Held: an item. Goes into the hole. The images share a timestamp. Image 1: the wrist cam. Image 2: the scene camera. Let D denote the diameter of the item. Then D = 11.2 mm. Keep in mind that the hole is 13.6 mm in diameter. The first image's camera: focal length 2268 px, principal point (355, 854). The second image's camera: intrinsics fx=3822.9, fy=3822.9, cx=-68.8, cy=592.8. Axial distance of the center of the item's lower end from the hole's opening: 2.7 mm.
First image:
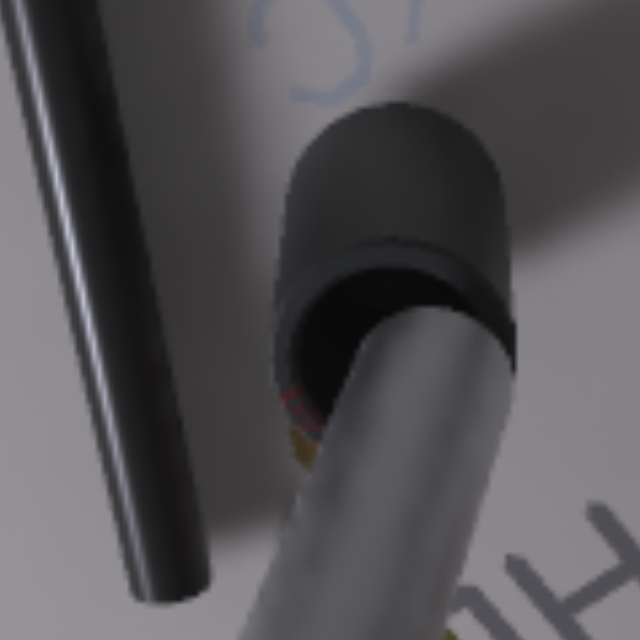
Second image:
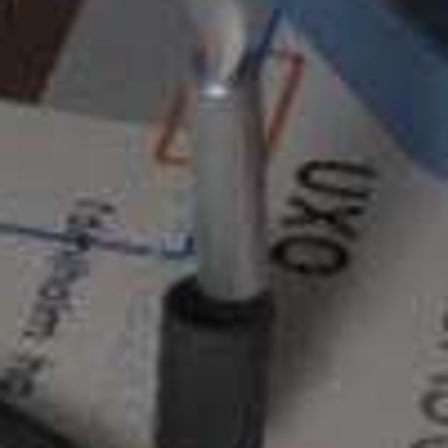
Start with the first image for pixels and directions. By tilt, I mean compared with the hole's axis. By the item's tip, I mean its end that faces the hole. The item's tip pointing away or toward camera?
toward
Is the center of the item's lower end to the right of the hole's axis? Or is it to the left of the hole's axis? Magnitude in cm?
Right, 0.31 cm
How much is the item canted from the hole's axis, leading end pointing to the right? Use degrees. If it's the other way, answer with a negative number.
10
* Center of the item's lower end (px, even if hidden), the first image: (436, 375)
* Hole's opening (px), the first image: (392, 360)
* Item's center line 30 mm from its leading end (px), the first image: (353, 609)
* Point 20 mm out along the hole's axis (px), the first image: (389, 493)
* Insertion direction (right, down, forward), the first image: [0.02, -0.60, 0.80]
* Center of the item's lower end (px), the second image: (234, 280)
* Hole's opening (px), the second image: (218, 302)
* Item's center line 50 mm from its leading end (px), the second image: (221, 34)
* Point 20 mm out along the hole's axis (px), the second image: (226, 195)
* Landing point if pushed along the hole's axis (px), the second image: (233, 294)
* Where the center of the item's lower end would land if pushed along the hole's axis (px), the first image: (436, 358)
